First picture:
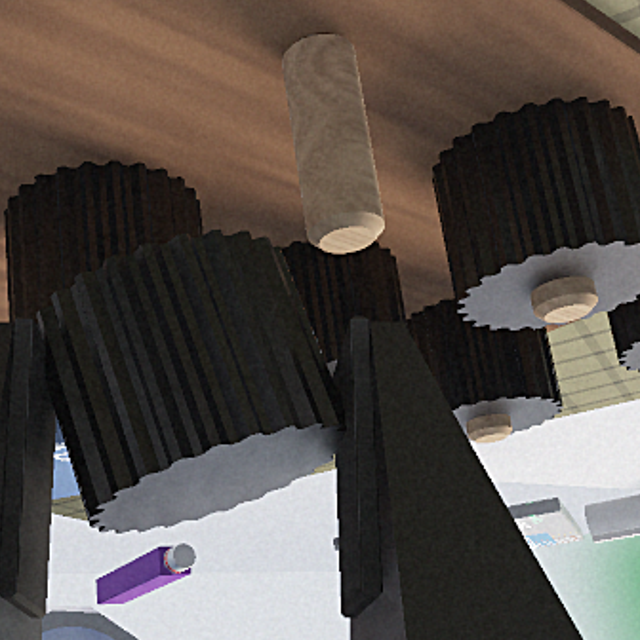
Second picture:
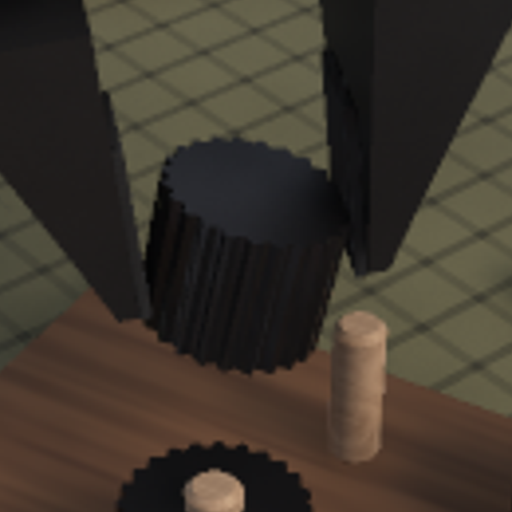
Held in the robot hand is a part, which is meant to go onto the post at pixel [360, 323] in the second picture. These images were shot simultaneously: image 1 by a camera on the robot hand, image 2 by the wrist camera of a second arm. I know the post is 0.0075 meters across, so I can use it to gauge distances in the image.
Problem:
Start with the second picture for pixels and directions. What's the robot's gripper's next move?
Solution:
Tilt the part's rear end 12° left and 3° towards the camera, pivoting on its leading end. Shift the part 17.9 mm right and 4.7 mm away from the camera. Then slide it straight on.
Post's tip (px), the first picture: (347, 240)
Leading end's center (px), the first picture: (160, 301)
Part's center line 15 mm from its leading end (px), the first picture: (210, 444)
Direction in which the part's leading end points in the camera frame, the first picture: [-0.32, -0.90, 0.30]
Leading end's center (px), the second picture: (228, 317)
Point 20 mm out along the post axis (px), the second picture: (367, 191)
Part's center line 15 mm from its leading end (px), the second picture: (252, 217)
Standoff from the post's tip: 4.0 mm
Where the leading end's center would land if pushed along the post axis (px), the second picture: (228, 342)
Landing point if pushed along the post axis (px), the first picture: (156, 263)
